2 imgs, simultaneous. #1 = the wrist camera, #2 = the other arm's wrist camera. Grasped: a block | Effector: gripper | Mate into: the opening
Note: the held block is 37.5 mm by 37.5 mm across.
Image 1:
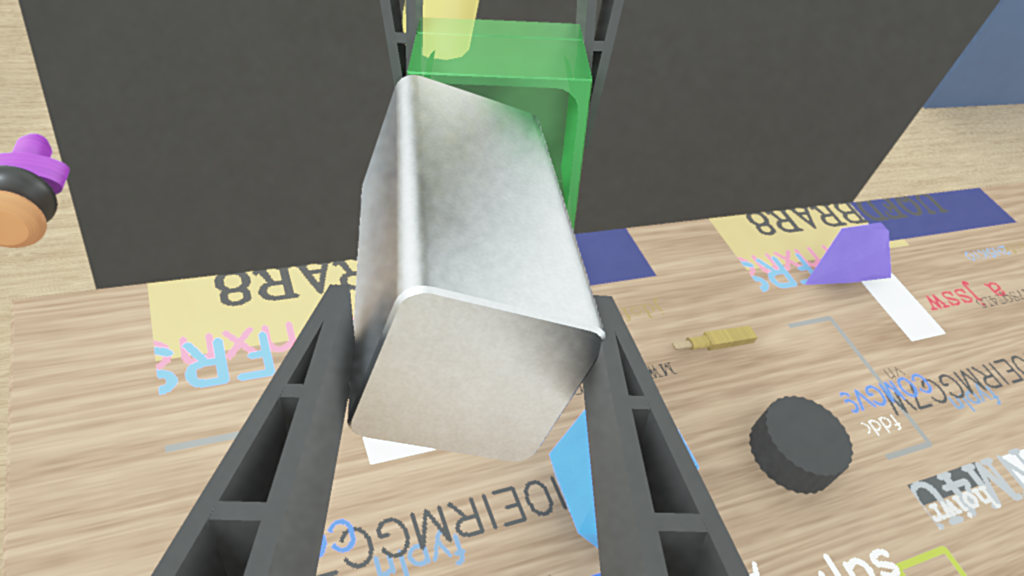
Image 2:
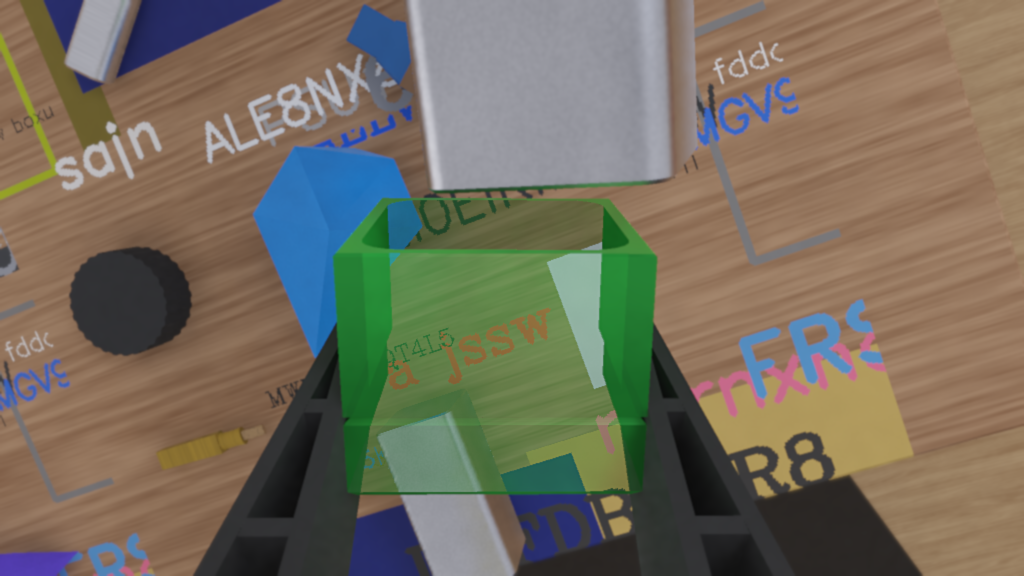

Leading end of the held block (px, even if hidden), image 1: [449, 157]
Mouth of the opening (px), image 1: [497, 157]
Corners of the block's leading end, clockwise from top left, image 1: [403, 72], [541, 118], [489, 230], [361, 195]
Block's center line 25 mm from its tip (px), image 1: [455, 212]
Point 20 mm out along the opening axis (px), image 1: [496, 197]
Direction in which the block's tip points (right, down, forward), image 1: [-0.12, -0.64, 0.76]
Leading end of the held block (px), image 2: [571, 169]
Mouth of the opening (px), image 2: [495, 221]
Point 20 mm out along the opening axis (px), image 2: [496, 101]
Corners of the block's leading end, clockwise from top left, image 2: [424, 194], [503, 159], [695, 147], [668, 184]
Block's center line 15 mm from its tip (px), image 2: [564, 74]
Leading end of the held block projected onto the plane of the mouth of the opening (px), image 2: [569, 227]
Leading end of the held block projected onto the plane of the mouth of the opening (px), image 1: [451, 139]
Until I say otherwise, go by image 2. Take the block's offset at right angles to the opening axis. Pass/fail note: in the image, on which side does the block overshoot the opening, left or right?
Right
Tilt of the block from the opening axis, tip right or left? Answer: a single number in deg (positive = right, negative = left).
6.1
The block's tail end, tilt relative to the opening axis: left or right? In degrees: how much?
6.1° left
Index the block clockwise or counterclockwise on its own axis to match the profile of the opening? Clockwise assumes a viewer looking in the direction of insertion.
Counterclockwise
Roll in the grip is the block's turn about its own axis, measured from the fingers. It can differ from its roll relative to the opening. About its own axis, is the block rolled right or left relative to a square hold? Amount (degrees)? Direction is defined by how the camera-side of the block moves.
18.9° left
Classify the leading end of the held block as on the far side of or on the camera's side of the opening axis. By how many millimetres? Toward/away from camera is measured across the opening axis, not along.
4 mm to the camera's side
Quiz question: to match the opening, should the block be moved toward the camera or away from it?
Away from it
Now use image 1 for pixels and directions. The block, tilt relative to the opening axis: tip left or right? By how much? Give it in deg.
6.1° left
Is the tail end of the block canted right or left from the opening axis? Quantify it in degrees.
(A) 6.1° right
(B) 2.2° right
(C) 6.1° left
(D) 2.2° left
A
